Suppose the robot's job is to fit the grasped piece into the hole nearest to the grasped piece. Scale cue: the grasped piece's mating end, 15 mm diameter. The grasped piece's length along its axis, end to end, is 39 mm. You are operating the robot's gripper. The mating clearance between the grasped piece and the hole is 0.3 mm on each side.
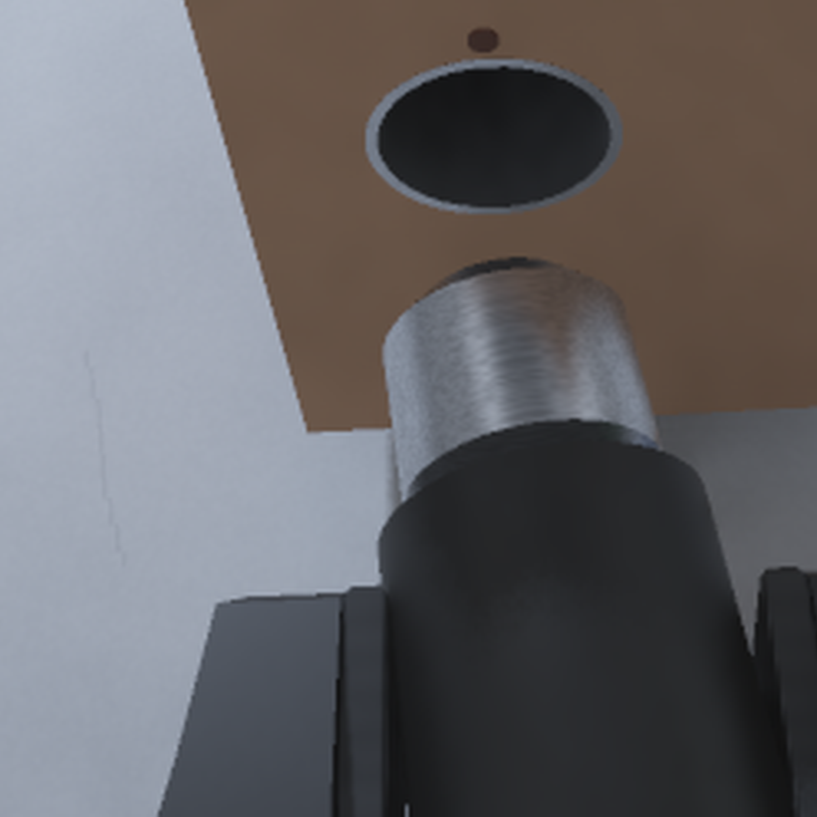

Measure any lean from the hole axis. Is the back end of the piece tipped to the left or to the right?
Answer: right

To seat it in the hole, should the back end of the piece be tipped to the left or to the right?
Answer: left

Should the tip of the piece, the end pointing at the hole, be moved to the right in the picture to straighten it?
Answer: Yes
